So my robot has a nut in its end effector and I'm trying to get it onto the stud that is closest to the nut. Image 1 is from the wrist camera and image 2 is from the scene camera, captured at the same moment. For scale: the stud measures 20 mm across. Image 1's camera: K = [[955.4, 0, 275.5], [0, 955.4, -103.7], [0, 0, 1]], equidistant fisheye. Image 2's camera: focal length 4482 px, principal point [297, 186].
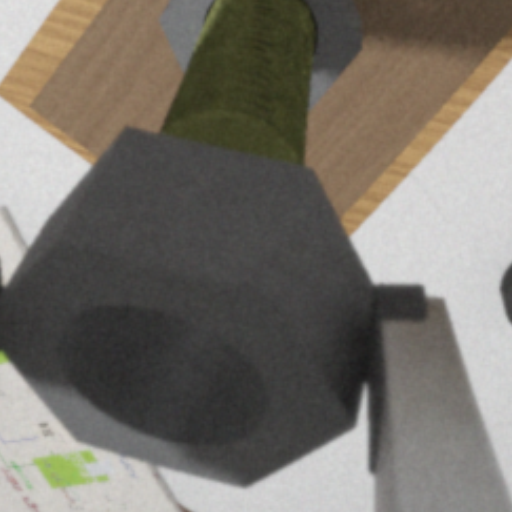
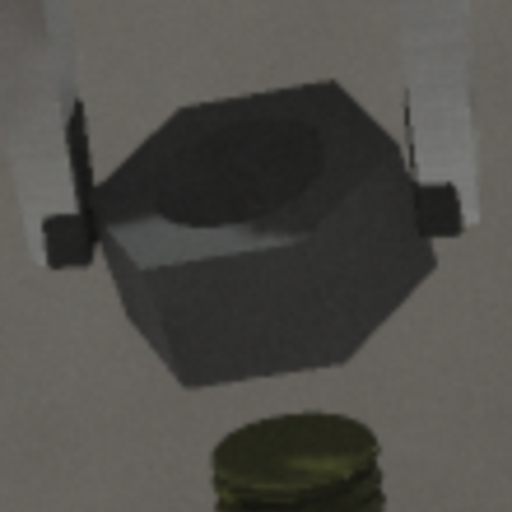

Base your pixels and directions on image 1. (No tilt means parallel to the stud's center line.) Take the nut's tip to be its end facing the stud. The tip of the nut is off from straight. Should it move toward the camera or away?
away

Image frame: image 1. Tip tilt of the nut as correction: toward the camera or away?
As correction, the tip should be tilted 14° away from the camera.

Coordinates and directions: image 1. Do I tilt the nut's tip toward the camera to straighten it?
No.

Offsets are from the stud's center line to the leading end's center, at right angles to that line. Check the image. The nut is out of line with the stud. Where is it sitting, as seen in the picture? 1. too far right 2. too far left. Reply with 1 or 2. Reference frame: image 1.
1

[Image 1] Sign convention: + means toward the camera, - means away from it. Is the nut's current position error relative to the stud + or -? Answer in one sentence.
The error is +.

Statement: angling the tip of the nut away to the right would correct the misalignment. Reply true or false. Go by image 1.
false
